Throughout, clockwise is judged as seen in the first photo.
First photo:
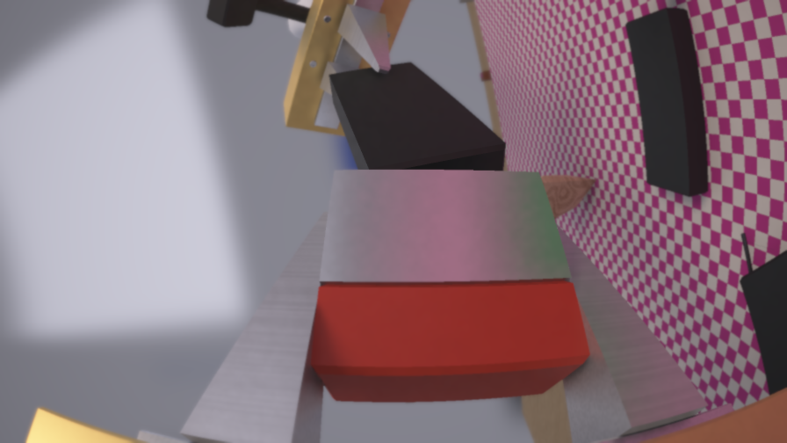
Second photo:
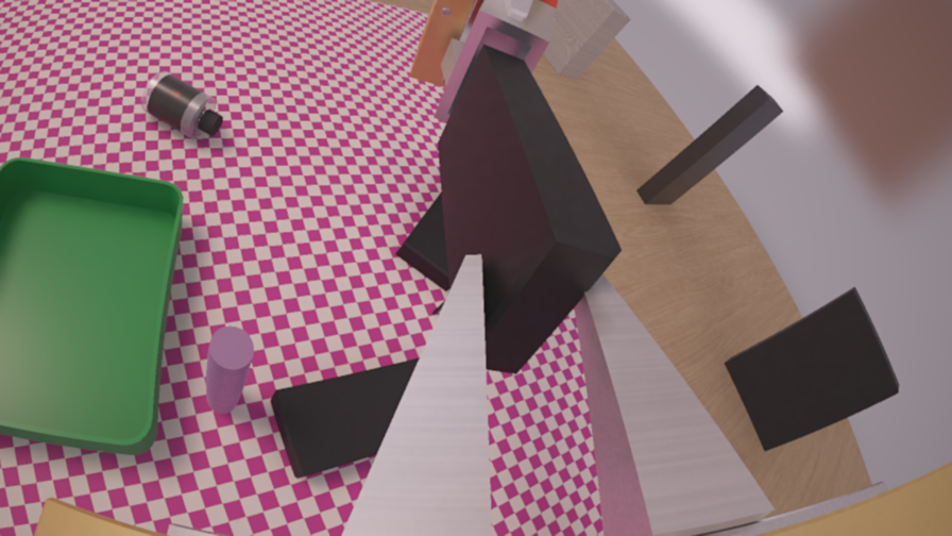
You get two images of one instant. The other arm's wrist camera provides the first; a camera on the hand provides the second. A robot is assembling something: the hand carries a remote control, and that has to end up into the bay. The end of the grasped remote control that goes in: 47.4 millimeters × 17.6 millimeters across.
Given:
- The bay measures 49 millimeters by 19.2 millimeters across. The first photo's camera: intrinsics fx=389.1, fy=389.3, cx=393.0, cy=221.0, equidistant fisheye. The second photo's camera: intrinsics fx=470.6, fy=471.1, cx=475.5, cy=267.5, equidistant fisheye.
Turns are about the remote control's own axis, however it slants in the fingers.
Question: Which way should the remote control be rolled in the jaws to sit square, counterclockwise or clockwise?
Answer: clockwise
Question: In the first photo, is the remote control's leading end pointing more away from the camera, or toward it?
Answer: toward
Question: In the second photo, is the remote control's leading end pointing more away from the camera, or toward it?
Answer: away
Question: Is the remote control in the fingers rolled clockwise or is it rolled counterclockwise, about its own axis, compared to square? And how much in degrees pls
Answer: counterclockwise, 24.3 degrees
